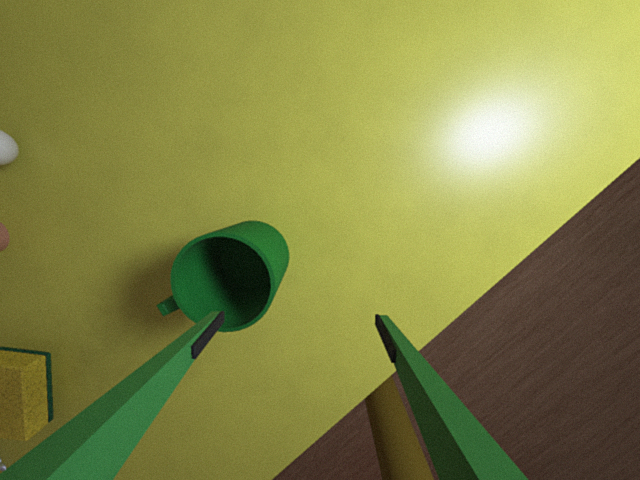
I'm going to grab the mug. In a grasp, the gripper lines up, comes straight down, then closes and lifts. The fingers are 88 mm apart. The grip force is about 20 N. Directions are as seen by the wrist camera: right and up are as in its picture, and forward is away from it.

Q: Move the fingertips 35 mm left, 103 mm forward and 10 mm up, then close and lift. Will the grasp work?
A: Yes

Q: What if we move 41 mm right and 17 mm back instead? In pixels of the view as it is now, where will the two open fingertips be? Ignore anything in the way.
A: (291, 325) and (459, 328)

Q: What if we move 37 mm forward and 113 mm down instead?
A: (243, 456) and (363, 458)
